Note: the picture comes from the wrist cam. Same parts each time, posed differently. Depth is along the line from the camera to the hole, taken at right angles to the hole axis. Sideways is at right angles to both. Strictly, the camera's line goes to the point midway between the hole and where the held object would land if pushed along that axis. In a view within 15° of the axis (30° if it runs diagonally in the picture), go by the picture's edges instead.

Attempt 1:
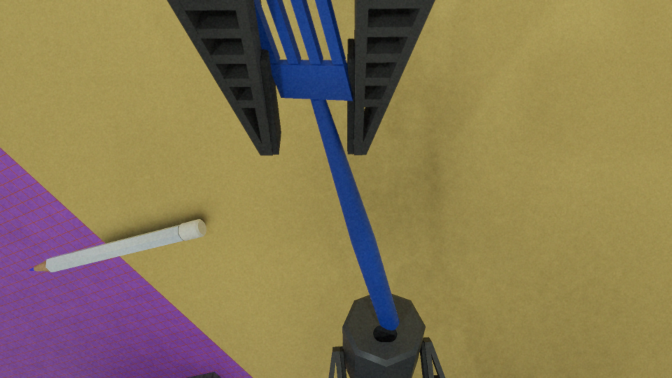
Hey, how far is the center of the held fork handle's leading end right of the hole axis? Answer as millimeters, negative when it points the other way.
1.8

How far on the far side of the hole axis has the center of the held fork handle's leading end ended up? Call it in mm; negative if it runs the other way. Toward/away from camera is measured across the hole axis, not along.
1.3

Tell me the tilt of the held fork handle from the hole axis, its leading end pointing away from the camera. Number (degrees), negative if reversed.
3

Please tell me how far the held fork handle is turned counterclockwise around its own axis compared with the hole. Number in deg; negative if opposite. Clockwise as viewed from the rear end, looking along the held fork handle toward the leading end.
-18

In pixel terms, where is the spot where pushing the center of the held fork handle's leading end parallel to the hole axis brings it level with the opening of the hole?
(389,331)

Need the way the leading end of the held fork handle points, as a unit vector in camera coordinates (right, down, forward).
[0.22, 0.64, 0.74]

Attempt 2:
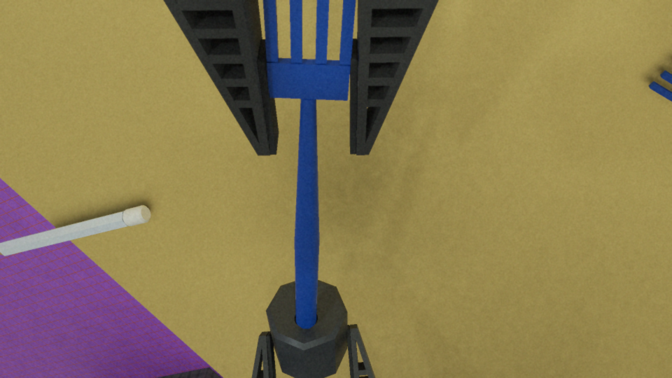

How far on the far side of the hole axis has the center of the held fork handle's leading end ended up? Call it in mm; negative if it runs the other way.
-3.5

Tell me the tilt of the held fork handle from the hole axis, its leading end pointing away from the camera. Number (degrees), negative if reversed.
2

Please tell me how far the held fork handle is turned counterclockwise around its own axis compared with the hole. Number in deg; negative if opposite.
1

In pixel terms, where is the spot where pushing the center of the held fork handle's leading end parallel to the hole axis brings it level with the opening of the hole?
(306,325)

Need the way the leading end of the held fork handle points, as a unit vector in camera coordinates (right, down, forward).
[-0.05, 0.64, 0.77]

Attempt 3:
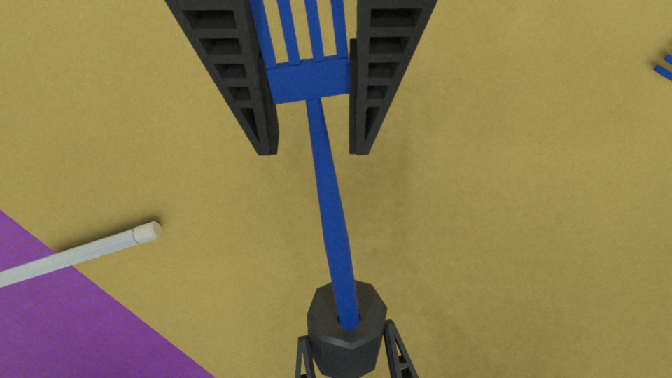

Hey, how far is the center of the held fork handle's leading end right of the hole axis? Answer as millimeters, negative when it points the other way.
0.8

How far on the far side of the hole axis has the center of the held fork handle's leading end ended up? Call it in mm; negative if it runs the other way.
-5.1

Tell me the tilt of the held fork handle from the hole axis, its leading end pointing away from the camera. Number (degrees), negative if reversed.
2

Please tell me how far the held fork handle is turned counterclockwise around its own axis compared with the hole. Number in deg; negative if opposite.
0

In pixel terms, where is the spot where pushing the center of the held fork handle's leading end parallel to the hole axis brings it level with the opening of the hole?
(350,329)

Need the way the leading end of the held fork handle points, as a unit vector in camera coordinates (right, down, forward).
[0.09, 0.64, 0.76]

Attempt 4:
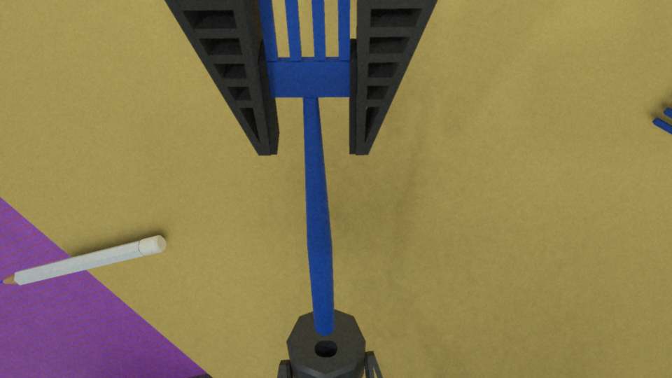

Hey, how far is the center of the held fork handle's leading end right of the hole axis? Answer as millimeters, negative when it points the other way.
0.0

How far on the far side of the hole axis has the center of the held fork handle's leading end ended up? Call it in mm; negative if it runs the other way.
0.0

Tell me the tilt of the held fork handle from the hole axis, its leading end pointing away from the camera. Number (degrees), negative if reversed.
0

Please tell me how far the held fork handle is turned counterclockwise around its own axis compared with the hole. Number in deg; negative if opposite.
0

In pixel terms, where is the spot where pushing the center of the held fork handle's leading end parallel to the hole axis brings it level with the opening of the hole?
(326,348)

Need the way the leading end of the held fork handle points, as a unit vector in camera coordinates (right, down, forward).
[0.01, 0.66, 0.75]

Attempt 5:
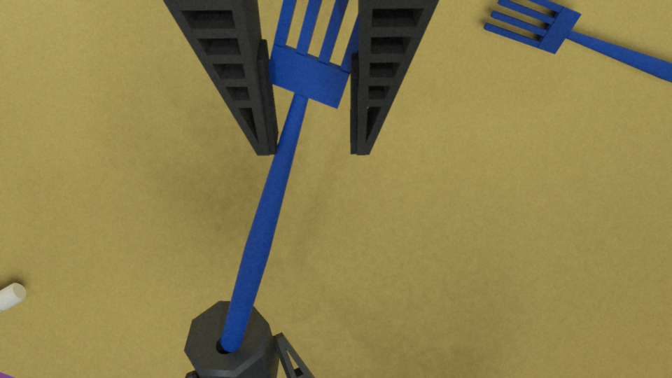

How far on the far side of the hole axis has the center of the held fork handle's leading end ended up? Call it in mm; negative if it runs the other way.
-2.1

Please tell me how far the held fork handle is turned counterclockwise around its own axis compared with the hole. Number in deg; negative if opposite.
-33

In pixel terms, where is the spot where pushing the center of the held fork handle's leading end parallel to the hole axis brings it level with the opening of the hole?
(229,348)

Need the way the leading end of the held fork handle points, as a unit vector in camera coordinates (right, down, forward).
[-0.27, 0.70, 0.66]
